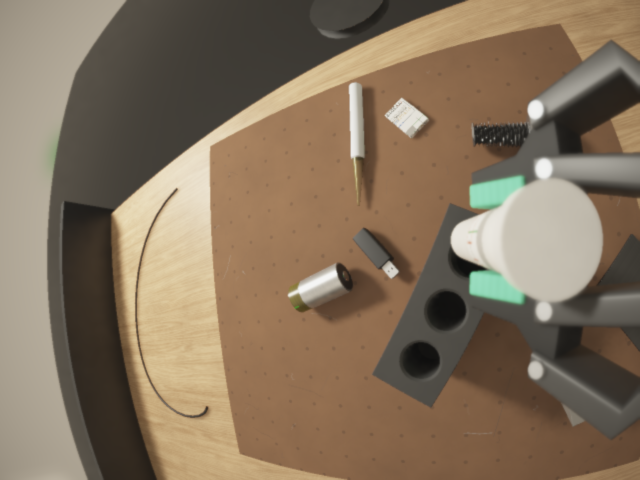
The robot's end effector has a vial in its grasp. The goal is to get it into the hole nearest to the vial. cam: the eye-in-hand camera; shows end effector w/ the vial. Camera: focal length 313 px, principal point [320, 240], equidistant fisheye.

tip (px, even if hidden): [469, 240]
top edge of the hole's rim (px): [469, 236]
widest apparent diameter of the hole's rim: 42 px
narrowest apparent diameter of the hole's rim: 40 px
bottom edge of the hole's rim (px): [470, 278]
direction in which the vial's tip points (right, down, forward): [0.30, 0.00, 0.95]
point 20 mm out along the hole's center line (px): [469, 255]
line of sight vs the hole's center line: 3°
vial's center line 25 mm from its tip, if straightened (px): [467, 234]
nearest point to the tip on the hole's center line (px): [469, 256]
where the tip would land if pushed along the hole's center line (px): [470, 241]
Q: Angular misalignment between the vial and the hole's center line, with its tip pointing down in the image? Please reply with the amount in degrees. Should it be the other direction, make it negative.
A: -6
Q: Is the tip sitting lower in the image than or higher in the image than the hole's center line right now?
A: higher
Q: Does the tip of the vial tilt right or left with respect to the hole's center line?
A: left
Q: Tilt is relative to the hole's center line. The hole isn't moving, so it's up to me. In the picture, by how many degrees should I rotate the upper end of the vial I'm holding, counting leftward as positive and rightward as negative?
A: 12°
